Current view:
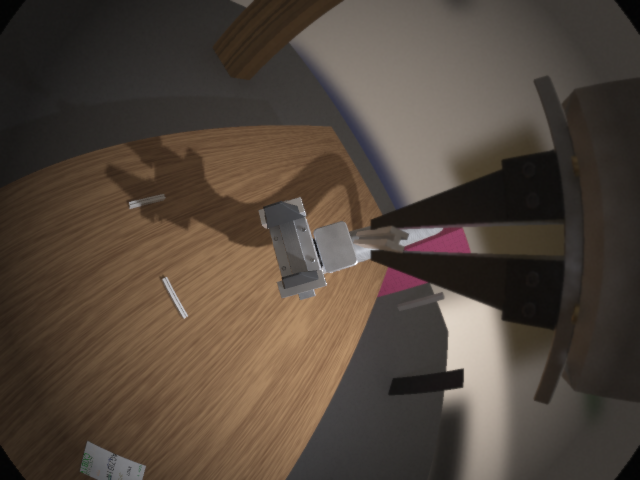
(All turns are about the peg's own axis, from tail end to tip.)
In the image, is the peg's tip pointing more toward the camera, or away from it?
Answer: Away
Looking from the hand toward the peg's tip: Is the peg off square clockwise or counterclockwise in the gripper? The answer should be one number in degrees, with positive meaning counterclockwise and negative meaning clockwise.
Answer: -21
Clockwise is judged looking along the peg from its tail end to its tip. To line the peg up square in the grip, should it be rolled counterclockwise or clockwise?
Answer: Counterclockwise
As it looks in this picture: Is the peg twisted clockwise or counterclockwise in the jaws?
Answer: Clockwise
